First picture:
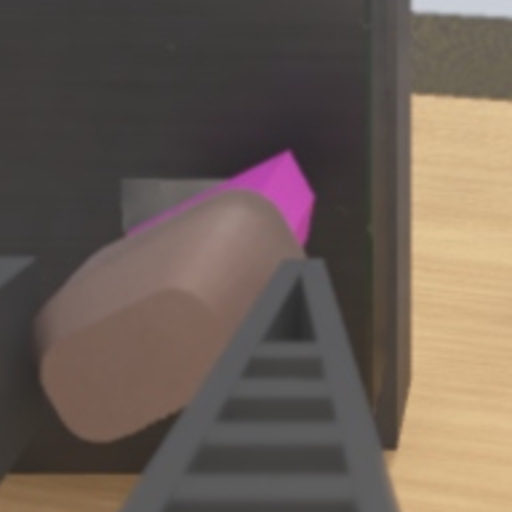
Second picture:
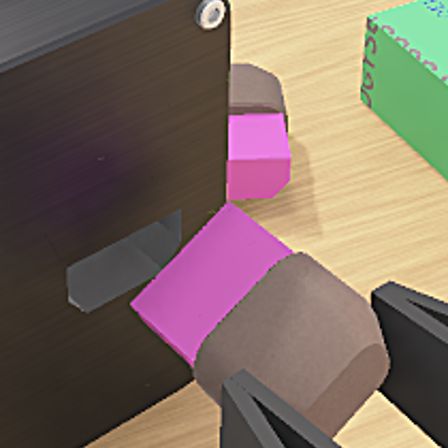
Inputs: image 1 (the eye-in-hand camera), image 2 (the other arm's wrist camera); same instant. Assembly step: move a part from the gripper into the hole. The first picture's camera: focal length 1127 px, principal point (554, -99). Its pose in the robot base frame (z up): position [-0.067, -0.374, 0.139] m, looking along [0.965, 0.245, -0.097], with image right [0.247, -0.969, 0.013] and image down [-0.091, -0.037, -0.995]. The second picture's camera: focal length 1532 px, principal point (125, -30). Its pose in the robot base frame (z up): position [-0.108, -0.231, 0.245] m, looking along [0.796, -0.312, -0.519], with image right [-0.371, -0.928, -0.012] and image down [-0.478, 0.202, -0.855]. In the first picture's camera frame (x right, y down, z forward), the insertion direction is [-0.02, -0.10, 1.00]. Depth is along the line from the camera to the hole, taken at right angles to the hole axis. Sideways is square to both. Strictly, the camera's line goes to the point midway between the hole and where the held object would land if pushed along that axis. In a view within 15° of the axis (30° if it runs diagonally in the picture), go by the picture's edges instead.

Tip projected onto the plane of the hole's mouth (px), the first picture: (250, 199)
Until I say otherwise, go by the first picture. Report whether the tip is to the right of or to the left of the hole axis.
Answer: Right
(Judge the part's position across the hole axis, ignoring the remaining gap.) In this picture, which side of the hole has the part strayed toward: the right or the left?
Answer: It has strayed toward the right.
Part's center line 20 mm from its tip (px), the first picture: (180, 301)
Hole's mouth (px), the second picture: (126, 264)
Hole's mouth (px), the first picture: (208, 221)
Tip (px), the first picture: (231, 227)
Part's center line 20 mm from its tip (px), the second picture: (279, 343)
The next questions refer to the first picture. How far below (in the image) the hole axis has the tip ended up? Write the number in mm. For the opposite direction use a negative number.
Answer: -2.9
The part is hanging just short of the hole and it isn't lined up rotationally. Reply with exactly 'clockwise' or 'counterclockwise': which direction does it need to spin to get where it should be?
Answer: clockwise
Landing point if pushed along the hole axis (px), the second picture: (153, 235)
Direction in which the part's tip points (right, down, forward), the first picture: [-0.02, -0.10, 1.00]
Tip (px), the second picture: (191, 267)
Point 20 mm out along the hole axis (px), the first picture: (157, 289)
